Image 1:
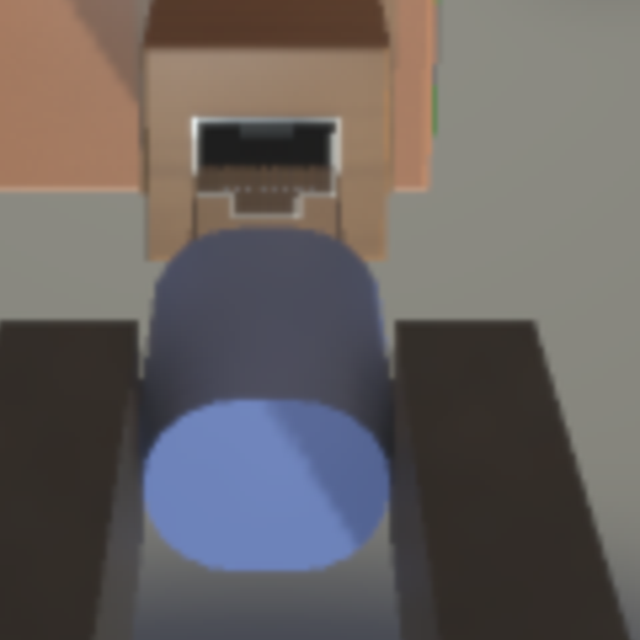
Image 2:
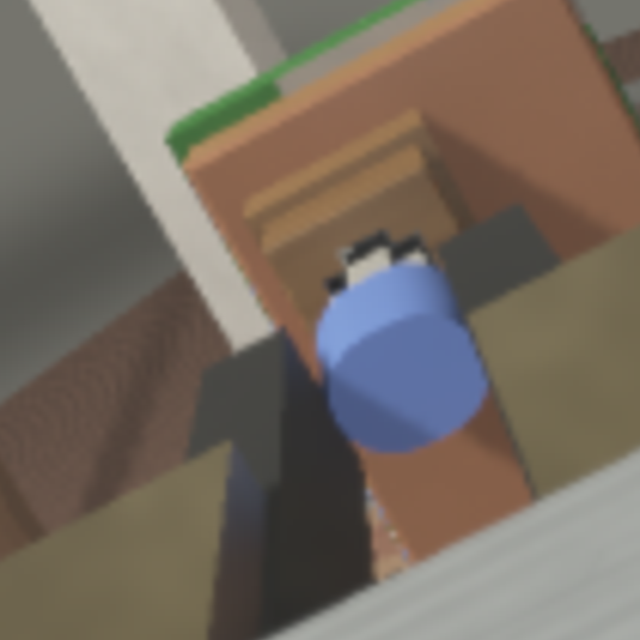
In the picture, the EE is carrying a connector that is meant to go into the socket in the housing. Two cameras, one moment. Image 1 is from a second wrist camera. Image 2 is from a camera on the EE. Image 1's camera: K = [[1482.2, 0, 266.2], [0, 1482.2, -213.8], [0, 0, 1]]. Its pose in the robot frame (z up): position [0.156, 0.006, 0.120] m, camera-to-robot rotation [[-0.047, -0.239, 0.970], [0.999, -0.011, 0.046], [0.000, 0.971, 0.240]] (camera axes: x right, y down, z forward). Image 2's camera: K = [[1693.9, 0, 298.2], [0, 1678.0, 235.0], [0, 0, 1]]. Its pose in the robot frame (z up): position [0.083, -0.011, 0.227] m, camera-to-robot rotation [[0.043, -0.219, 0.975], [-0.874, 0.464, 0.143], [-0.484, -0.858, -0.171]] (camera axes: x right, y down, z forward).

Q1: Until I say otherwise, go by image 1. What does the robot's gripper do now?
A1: It's lined up and straight, so push it straight in.
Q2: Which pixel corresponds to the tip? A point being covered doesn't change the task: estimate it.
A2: (266, 202)
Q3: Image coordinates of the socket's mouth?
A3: (266, 157)
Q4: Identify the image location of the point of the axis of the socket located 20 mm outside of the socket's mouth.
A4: (266, 285)
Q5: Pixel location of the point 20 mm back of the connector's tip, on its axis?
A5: (266, 347)
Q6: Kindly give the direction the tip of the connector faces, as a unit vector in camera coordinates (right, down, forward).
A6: [0.00, -0.24, 0.97]
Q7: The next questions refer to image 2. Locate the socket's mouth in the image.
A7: (386, 283)
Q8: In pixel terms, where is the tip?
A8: (388, 298)
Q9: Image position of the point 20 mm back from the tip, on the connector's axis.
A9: (399, 344)
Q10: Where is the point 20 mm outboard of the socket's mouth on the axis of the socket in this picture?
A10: (395, 326)
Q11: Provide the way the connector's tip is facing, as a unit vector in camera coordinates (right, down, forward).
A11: [0.00, -0.20, 0.98]
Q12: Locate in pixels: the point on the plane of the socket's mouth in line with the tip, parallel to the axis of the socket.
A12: (385, 283)
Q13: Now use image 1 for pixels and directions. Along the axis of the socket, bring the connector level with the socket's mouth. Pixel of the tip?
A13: (266, 157)
